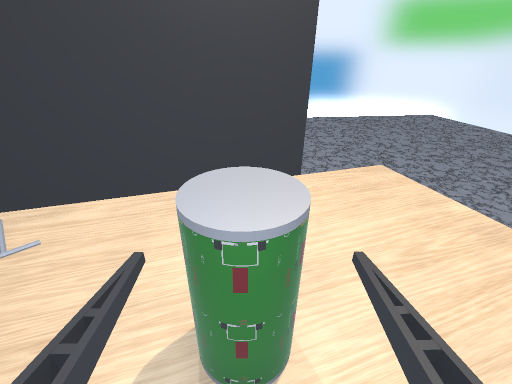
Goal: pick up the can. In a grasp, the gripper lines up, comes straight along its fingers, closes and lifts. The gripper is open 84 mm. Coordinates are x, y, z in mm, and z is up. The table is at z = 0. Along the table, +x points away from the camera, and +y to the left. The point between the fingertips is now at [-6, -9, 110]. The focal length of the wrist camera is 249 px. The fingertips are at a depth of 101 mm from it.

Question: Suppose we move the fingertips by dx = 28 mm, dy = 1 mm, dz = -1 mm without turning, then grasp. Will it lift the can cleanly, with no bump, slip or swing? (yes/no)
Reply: yes

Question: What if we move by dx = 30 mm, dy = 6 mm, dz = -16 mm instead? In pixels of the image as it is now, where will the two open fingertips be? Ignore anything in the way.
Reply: [161, 241] and [317, 241]

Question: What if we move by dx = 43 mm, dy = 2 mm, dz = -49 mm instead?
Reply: [182, 268] and [312, 268]

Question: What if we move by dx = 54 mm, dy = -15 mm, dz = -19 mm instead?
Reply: [209, 220] and [342, 220]

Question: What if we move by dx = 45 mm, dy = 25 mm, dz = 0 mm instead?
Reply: [131, 199] and [281, 200]
